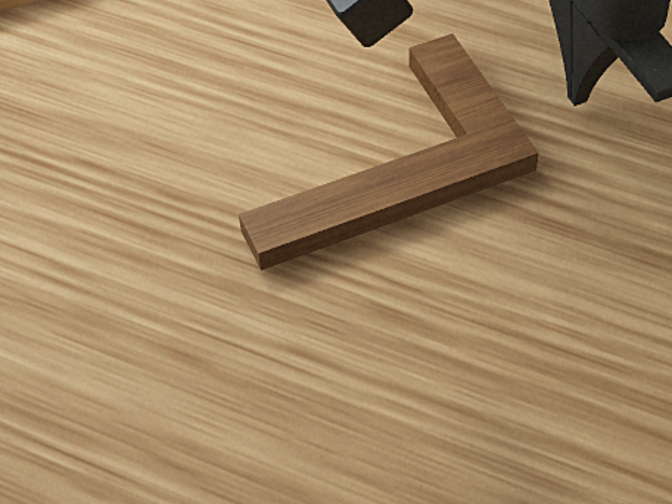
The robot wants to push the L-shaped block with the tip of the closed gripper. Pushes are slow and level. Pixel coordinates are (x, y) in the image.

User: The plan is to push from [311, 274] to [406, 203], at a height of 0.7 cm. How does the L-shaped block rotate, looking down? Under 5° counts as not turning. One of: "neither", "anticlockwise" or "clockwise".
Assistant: neither
